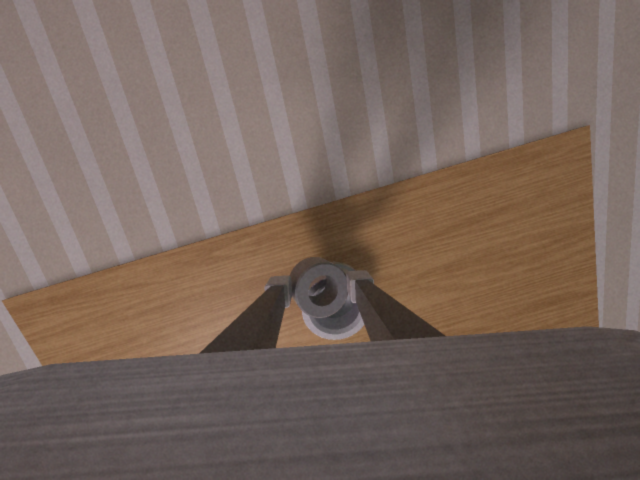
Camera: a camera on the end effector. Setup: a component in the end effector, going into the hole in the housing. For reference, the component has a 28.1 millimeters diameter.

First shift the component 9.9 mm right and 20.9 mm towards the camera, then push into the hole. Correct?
No. That move goes the wrong way. Swing the component's tail end 16° left and 3° away from the camera, pivoting on its leading end. Shift the component 9.9 mm right and 20.9 mm away from the camera. Then guide it straight in.
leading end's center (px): (313, 282)
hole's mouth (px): (336, 309)
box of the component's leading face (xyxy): [288, 256, 336, 306]
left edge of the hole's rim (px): (312, 314)
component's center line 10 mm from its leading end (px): (319, 287)
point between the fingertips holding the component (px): (319, 284)
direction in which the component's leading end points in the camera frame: [-0.32, -0.11, 0.94]
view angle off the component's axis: 23°
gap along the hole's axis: 4.1 mm
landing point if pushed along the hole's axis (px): (313, 279)
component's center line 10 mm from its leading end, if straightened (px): (314, 289)
